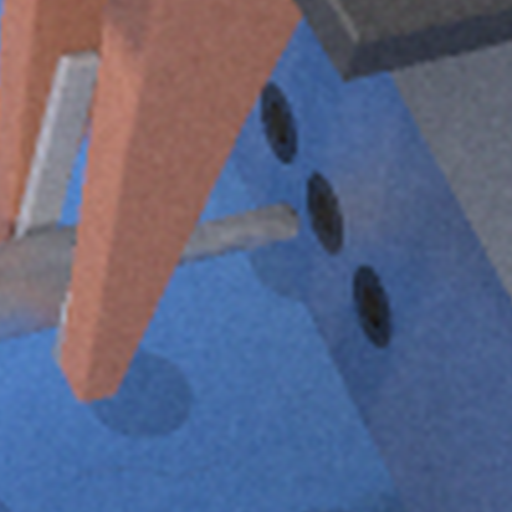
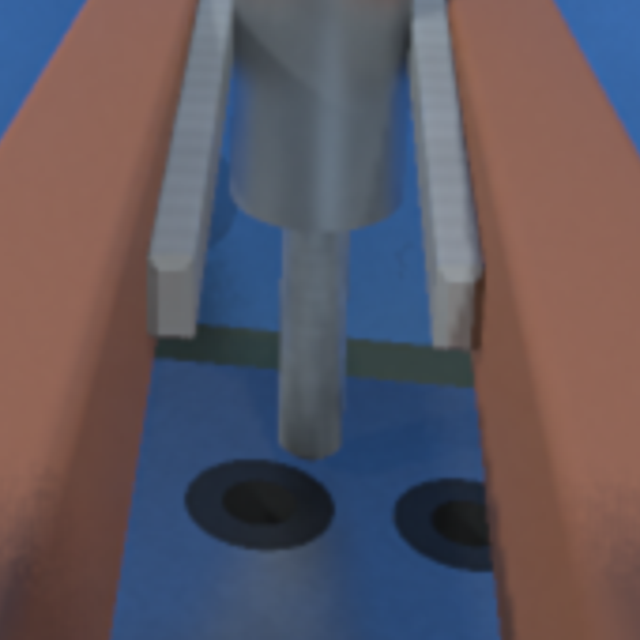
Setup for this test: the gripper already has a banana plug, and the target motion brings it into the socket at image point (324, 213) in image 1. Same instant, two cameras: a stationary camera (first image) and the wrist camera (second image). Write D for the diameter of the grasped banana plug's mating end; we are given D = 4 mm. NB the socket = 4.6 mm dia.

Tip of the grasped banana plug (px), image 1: (294, 218)
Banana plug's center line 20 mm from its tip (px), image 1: (127, 259)
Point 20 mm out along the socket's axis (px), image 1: (151, 251)
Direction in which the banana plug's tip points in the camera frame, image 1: [0.95, -0.20, 0.25]
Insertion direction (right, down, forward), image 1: [0.97, -0.18, 0.19]
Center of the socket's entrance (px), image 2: (259, 503)
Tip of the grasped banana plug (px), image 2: (310, 446)
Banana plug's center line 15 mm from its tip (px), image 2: (315, 234)
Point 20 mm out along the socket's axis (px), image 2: (284, 206)
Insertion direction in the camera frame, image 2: [-0.06, 0.95, 0.32]
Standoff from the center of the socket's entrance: 1.6 mm
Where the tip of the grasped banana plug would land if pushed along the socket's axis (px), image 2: (308, 469)
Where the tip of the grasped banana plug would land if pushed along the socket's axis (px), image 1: (307, 215)
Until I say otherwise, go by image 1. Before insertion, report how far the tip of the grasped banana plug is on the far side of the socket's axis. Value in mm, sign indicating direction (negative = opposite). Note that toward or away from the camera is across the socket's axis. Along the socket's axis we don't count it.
+5.0
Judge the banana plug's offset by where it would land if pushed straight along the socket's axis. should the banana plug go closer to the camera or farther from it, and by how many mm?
closer to the camera, 5.0 mm
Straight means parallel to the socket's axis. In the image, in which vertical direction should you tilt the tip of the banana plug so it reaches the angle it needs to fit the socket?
Down
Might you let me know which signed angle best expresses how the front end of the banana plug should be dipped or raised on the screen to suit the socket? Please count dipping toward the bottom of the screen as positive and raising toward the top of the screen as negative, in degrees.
+2°
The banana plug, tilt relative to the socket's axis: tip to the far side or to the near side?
Far side
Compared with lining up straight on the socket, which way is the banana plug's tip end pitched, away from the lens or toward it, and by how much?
Away from the lens, 3°
